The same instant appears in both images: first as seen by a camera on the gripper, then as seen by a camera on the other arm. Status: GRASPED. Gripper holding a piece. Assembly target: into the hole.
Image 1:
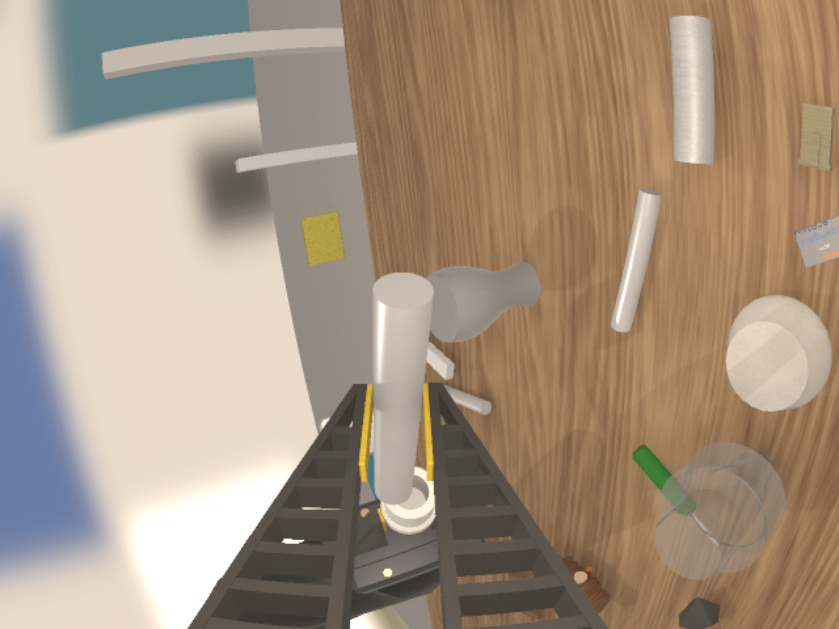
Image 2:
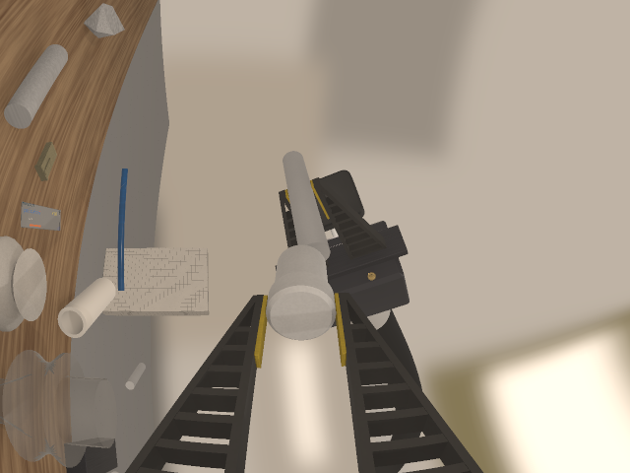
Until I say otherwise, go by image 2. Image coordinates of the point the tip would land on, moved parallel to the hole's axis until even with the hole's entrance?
(315, 261)
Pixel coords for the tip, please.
(315, 254)
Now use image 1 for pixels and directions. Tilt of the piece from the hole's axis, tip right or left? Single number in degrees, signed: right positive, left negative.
-2
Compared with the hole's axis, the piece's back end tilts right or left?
right
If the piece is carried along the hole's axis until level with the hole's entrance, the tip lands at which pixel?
(393, 492)
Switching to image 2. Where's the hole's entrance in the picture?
(301, 266)
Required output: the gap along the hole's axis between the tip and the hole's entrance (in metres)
0.006 m
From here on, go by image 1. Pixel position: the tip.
(393, 488)
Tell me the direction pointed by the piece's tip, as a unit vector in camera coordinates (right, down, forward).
[-0.07, 0.76, 0.64]
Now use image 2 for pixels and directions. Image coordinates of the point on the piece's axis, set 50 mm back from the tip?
(299, 185)
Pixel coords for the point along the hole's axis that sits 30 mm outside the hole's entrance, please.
(302, 232)
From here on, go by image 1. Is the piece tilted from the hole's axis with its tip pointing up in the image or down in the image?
down
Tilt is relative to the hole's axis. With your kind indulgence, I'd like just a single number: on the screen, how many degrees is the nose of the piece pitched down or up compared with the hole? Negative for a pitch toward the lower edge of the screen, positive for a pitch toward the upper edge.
-16°
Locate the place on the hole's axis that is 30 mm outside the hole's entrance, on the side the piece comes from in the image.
(412, 468)
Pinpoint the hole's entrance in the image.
(410, 491)
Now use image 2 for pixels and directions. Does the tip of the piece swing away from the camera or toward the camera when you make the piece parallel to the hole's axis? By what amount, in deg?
toward, 14°
